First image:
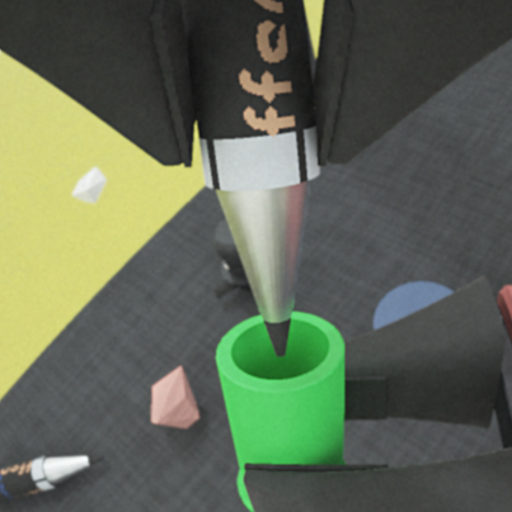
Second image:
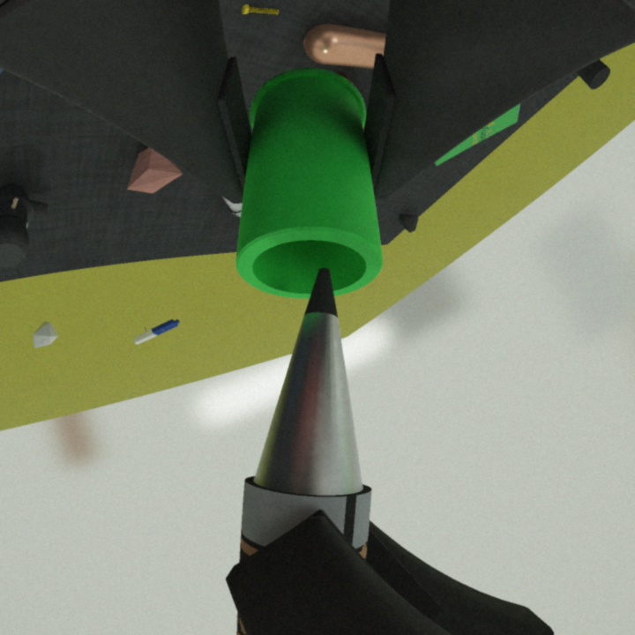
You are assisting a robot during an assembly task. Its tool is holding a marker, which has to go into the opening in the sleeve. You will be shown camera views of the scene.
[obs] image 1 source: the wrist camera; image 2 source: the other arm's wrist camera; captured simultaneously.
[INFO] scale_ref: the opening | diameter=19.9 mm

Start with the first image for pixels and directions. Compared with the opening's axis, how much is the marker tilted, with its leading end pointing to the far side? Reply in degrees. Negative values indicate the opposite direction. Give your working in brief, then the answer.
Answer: If it were straight, the marker would be seen about 51° from end-on
It's seen about 57° from end-on
Its tail end leans 57 - 51 = 6° to the far side, so its leading end points to the near side
=> -6

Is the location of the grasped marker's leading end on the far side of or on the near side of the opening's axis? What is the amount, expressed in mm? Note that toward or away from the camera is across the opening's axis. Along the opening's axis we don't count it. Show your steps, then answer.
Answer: The first image: leading end at (280, 354), opening at (279, 347)
The second image: leading end at (324, 270), opening at (309, 270)
Let g be the gap along the axis, d the offset away from the first image's camera, and s the offset to the right in the first image
s ≈ 0.0 mm
In the first image it looks -1.4 mm out along the axis: 0.79 g + 0.62 d = -1.4
In the second image it looks 2.6 mm across the axis (right is positive): -0.98 d - 0.22 s = 2.6
Solving: g = 0.3 mm, d = -2.7 mm
=> near side, 2.7 mm
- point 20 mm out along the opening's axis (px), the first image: (270, 258)
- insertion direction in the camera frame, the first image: [0.12, 0.82, 0.57]
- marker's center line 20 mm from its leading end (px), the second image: (315, 387)
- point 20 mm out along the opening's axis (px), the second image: (311, 386)
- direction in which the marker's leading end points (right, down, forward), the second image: [0.07, -0.94, 0.34]
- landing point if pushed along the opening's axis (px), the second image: (324, 269)
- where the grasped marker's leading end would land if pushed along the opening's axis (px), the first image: (280, 355)

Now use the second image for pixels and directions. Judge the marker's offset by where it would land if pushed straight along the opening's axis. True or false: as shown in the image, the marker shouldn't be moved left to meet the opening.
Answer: False

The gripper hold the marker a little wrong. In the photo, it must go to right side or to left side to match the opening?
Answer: Left side
